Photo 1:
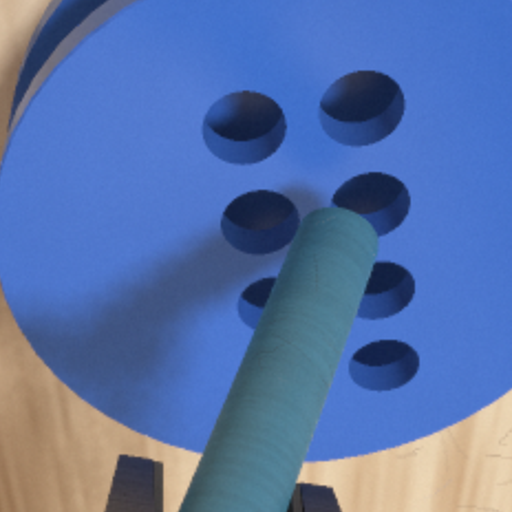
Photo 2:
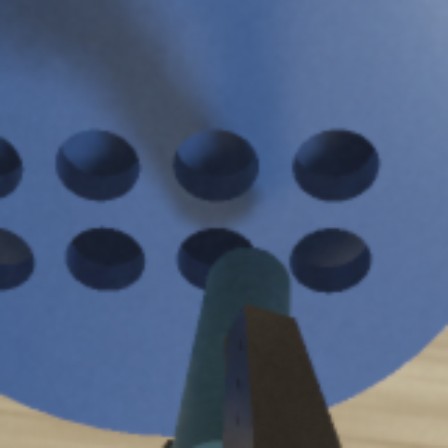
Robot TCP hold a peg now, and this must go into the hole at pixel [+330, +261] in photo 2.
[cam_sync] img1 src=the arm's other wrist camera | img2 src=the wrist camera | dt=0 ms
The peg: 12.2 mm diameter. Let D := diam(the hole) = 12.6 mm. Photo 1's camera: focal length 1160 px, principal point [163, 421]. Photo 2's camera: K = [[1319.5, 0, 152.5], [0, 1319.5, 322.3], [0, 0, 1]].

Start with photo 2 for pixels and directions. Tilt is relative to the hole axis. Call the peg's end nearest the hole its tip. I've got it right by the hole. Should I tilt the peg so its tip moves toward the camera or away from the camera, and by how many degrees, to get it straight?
Tip toward the camera, 20°

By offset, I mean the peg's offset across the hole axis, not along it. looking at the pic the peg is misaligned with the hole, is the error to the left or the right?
to the left

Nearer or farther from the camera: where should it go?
farther
